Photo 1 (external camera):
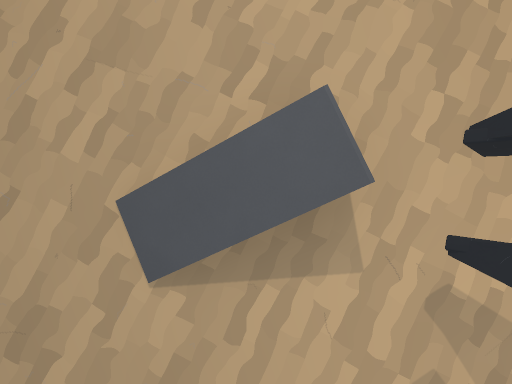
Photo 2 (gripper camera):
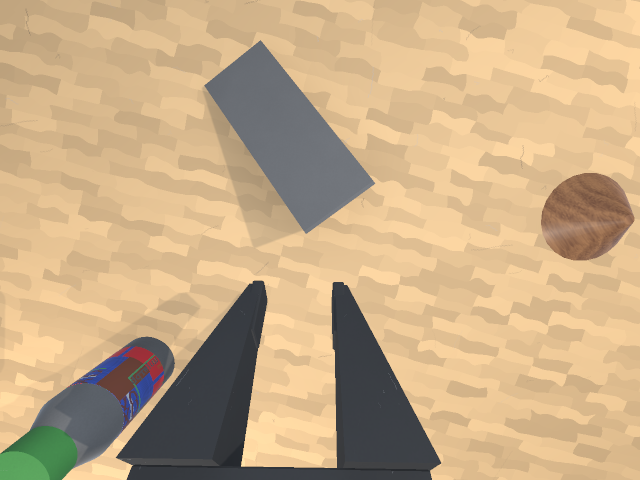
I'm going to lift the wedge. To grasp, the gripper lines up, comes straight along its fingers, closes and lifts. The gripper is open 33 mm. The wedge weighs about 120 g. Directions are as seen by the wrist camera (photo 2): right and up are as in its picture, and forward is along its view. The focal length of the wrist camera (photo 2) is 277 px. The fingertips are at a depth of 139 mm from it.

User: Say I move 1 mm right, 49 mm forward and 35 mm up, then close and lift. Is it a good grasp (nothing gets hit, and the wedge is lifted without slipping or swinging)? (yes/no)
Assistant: no

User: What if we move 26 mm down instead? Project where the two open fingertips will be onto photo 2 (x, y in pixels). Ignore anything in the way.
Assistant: [266, 343] and [332, 344]

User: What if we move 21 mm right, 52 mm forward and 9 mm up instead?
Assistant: [311, 264] and [359, 264]

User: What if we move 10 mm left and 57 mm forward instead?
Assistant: [267, 275] and [314, 276]

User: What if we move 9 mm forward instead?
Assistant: [269, 287] and [331, 288]

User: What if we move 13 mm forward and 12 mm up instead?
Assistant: [270, 264] and [331, 265]

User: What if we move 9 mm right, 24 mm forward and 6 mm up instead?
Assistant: [290, 272] and [346, 273]

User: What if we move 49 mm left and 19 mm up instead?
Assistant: [168, 251] and [233, 252]
